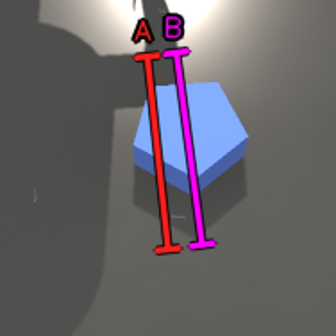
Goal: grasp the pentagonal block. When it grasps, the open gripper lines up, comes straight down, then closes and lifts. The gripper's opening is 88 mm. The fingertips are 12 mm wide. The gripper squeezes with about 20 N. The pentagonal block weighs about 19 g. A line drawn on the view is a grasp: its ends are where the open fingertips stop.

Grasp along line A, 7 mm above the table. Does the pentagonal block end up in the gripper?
Yes
